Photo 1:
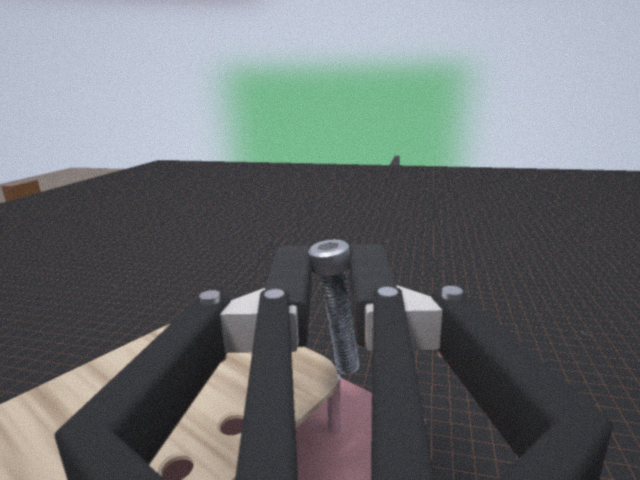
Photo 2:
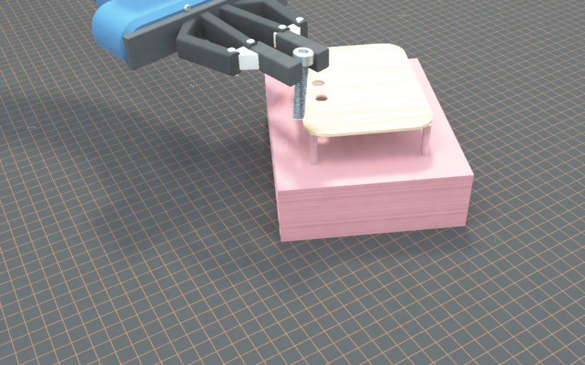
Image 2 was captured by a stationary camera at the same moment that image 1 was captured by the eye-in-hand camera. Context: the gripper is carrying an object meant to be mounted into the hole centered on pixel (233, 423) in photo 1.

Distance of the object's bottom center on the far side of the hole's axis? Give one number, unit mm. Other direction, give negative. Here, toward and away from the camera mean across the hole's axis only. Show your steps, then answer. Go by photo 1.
Photo 1: bottom at (348, 367), hole at (233, 423)
Photo 2: bottom at (298, 117), hole at (321, 97)
Let g be the gap along the axis, d the offset away from photo 1's camera, and s the offset to the right in photo 1
s ≈ 37.8 mm
In photo 1 it looks 9.1 mm out along the axis: 0.74 g + 0.66 d - 0.12 s = 9.1
In photo 2 it looks -12.3 mm out along the axis: 0.85 g - 0.33 d - 0.41 s = -12.3
Solving: g = 8.2 mm, d = 11.5 mm
Answer: 11.5
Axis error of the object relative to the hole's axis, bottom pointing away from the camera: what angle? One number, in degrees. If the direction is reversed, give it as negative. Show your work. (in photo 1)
Bottom at (348, 367)
30 mm back along its center line: (335, 288)
If it were straight, that would be at (347, 287)
The difference has a component of 0.9 px away from the camera
At about 1.49 px/mm, that's 0.9 / 1.49 = 0.6 mm
Its tail end leans asin(0.6 / 30) = 1° that way, so its bottom points towards the camera
Answer: -1
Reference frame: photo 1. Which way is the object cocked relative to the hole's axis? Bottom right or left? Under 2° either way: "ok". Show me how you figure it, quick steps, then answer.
Bottom at (348, 367)
30 mm back along its center line: (335, 288)
If it were straight, that would be at (347, 287)
The difference has a component of 12.4 px left
At about 3.15 px/mm, that's 12.4 / 3.15 = 3.9 mm
Its tail end leans asin(3.9 / 30) = 7° that way, so its bottom points right
Answer: Right
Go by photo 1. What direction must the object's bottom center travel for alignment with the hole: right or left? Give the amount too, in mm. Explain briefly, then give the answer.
Bottom at (348, 367), hole at (233, 423)
Gap along the axis ≈ 8.2 mm
Pushed straight in, it lands at (348, 387)
Its miss has a component of 116.0 px right
Scale that way ≈ 3.07 px/mm
Offset = 116.0 / 3.07 = 37.8 mm
Answer: Left, 37.8 mm
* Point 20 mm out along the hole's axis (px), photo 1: (227, 369)
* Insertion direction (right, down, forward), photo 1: [0.02, 0.94, 0.34]
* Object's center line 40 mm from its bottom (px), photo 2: (303, 58)
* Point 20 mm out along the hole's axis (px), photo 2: (321, 71)
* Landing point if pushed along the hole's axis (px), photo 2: (298, 128)
